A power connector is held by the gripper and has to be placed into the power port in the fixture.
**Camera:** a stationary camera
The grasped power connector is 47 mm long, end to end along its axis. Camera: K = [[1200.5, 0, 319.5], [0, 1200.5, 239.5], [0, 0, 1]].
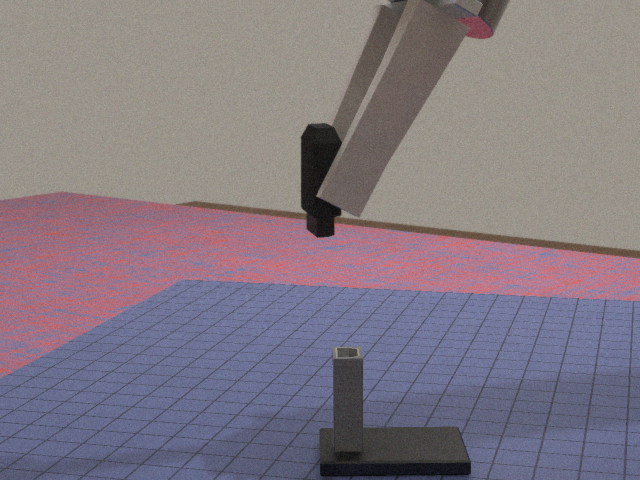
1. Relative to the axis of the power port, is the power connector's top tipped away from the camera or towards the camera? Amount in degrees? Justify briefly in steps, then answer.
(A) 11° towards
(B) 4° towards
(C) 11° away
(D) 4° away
If it were straight, the power connector would be seen about 80° from end-on
It's seen about 76° from end-on
Its top leans 80 - 76 = 4° towards the camera, so its leading end points away from the camera
Answer: B

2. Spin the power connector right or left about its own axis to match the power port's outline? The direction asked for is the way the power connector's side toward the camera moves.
left

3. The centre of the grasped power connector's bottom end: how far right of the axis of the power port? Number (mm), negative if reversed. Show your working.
Leading end at [321, 233], power port at [347, 352]
Gap along the axis ≈ 53.6 mm
Pushed straight in, it lands at [322, 352]
Its miss has a component of 25.2 px left
Scale that way ≈ 2.26 px/mm
Offset = 25.2 / 2.26 = 11.2 mm
Answer: -11.2
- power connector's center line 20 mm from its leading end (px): [321, 187]
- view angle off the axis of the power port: 75°
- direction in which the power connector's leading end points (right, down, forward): [0.00, 0.97, 0.24]
